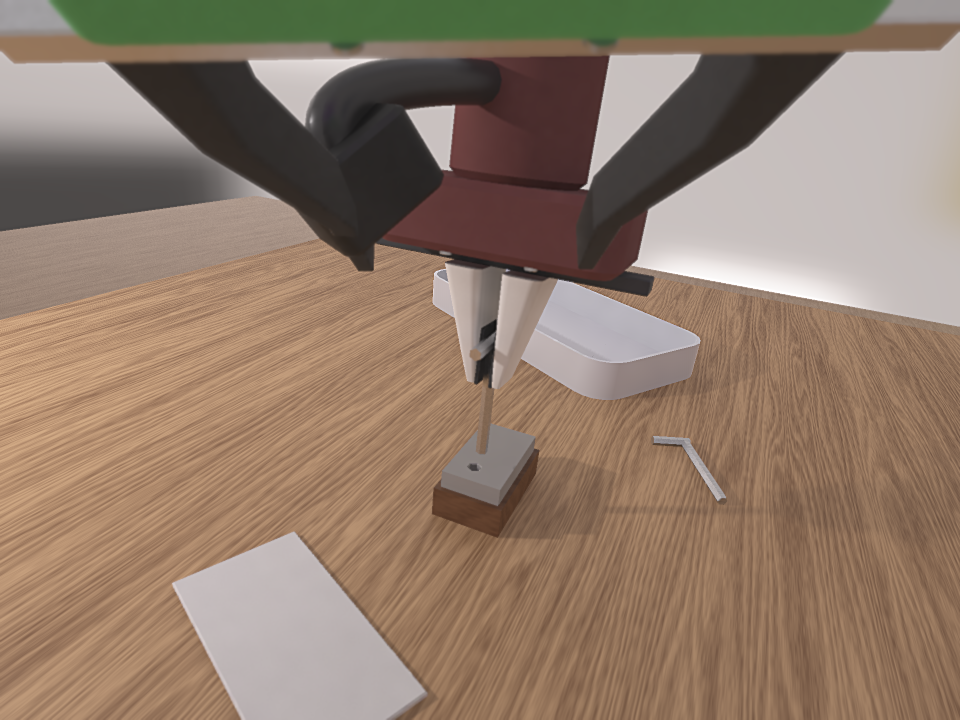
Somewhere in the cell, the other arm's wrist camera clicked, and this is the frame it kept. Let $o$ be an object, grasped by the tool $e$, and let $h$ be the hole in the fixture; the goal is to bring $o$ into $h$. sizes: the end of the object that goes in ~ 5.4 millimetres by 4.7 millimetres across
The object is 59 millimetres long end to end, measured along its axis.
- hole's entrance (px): [474, 466]
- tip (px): [481, 451]
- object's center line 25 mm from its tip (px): [486, 404]
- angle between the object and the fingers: 5°
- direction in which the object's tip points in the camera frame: [-0.08, 0.91, 0.42]
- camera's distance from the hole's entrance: 27.6 cm
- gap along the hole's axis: 9 mm
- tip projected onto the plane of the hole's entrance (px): [479, 468]
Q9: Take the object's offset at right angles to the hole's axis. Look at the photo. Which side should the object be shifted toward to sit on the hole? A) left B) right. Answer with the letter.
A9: A
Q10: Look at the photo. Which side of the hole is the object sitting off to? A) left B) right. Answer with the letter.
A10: B
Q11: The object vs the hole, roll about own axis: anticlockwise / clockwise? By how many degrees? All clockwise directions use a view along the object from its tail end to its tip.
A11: Hard to tell from this view: probably between 19° clockwise and 16° anticlockwise. A closer look or another angle would help.
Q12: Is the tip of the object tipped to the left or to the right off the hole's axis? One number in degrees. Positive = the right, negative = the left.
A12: 0
